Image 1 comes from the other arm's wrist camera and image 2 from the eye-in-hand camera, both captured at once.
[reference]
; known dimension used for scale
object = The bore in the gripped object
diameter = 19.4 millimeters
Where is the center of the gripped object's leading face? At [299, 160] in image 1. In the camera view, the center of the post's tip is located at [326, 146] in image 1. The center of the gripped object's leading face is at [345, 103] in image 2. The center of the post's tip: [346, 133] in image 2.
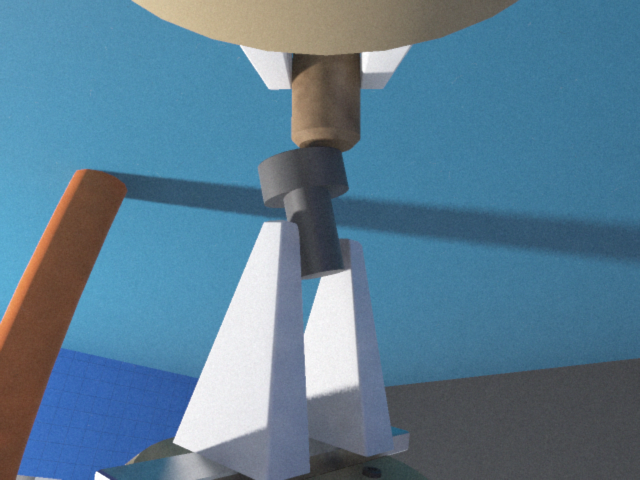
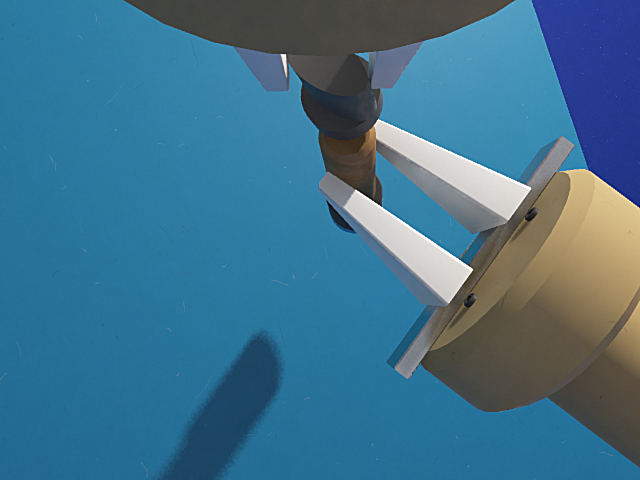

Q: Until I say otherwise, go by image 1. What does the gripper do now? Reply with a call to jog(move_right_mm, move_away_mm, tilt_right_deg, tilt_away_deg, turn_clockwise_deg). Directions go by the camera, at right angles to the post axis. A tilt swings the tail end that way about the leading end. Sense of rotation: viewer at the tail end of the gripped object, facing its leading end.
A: jog(6.9, -5.8, -11, 0, 0)
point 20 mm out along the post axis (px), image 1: [326, 222]
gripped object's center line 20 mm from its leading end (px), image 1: [313, 232]
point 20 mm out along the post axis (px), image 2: [343, 102]
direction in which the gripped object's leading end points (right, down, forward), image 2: [0.21, 0.06, 0.98]
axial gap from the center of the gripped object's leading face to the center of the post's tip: 2.3 mm
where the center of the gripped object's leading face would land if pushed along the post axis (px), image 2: [345, 106]
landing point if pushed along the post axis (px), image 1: [299, 152]

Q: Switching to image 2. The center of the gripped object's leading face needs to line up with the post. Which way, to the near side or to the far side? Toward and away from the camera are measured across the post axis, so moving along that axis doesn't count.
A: near side

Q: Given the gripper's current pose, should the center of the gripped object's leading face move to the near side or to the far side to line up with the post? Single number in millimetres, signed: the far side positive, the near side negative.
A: -9.0
